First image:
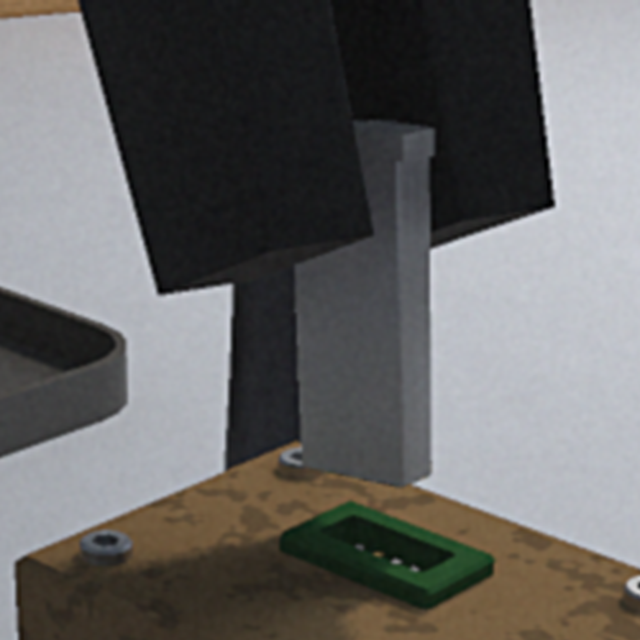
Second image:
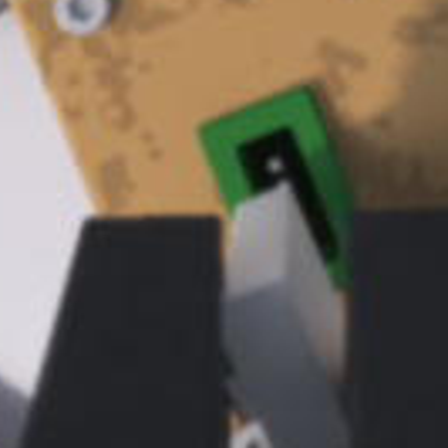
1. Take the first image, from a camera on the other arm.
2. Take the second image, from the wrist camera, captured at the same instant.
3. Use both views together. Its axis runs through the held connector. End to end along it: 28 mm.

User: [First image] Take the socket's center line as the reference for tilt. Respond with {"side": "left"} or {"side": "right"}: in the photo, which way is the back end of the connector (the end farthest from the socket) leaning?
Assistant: {"side": "left"}
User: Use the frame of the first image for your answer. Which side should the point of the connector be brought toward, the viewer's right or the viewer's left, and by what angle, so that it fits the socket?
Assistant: The viewer's left, 4.4°
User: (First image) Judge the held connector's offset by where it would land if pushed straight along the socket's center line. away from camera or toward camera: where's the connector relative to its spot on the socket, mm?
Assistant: away from camera, 3.3 mm
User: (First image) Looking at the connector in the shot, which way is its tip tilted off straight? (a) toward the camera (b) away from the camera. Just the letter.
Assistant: a
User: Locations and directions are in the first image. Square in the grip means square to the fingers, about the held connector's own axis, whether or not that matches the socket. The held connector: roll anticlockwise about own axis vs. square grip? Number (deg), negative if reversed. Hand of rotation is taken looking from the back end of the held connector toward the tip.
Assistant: 21.6
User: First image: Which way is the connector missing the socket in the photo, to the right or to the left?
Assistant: It's missing it to the left.
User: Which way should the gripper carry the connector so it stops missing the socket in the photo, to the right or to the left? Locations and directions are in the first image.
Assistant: It should carry it to the right.
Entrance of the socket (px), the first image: (386, 542)
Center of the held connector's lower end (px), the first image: (366, 472)
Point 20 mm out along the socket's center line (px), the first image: (401, 315)
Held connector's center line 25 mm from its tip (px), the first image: (359, 170)
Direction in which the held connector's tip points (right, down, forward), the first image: [0.03, 0.91, 0.42]
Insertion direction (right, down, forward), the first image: [-0.04, 0.85, 0.52]
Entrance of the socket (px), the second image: (288, 202)
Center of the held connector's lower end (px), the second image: (289, 259)
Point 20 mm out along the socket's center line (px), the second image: (283, 232)
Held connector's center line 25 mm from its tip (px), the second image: (285, 365)
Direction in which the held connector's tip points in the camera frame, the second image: [0.02, -0.20, 0.98]
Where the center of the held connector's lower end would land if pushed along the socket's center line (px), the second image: (290, 250)
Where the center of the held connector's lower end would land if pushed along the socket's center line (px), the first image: (363, 525)
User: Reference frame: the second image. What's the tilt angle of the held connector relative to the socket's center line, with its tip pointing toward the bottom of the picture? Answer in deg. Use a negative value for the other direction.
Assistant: -7.6
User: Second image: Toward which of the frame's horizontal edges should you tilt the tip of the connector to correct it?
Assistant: Toward the bottom edge
